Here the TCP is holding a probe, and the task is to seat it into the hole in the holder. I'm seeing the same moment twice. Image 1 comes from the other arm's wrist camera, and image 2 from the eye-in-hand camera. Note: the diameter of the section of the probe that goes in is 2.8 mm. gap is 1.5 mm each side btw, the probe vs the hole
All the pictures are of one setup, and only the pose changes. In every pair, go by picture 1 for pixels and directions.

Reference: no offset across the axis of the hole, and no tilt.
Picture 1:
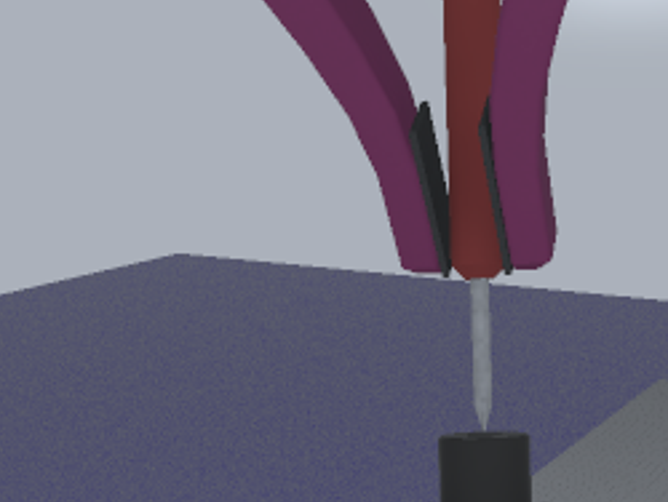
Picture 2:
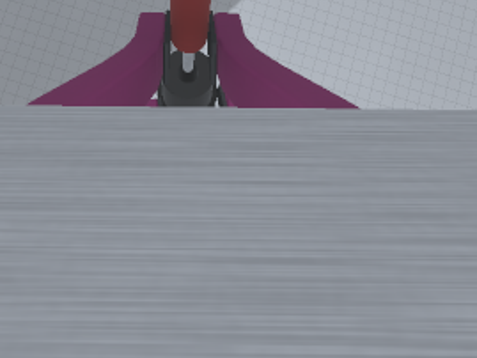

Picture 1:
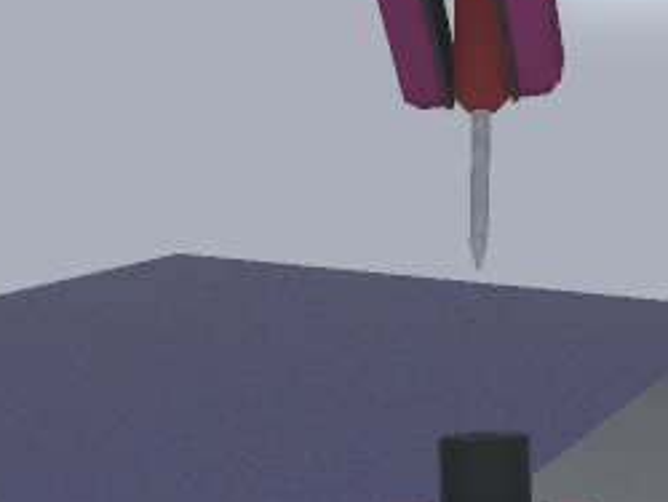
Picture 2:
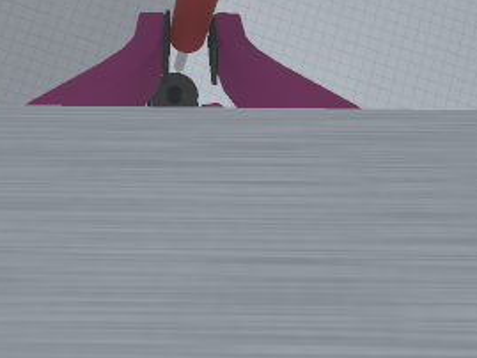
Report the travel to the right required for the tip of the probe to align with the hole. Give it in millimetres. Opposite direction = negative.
0.2

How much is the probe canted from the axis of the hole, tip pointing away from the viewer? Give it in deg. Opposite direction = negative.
1

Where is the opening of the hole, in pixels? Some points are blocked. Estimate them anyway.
(483, 434)

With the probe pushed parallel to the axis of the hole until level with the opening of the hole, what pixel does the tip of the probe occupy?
(482, 435)

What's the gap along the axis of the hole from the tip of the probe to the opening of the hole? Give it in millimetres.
25.0 mm

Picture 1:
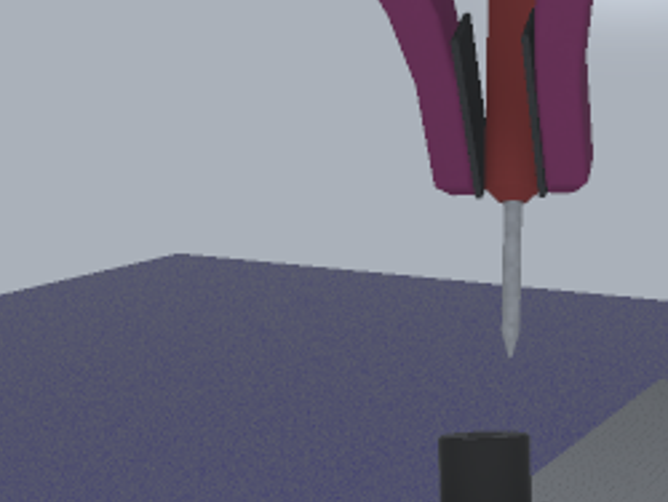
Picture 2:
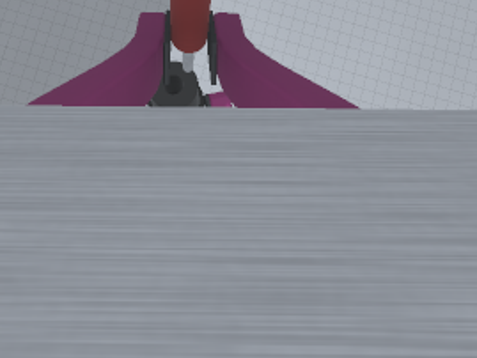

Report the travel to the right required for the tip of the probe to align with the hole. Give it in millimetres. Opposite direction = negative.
-4.4

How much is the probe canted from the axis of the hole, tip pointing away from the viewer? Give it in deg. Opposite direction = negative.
-1

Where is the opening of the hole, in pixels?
(483, 434)

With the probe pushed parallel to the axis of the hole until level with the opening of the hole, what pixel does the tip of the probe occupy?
(512, 434)

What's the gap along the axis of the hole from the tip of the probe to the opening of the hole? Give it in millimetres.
11.8 mm
